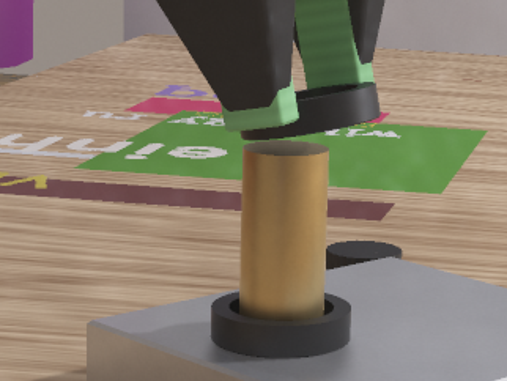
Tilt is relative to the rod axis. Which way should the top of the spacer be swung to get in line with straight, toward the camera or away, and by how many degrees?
Toward the camera, 5°
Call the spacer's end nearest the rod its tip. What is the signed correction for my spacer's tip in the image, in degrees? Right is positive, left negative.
-11°
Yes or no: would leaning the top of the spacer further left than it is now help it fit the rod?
no
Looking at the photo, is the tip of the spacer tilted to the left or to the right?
To the right.
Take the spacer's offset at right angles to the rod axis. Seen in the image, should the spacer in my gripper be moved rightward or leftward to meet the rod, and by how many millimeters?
Leftward, 4 mm
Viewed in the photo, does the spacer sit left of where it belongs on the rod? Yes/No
No
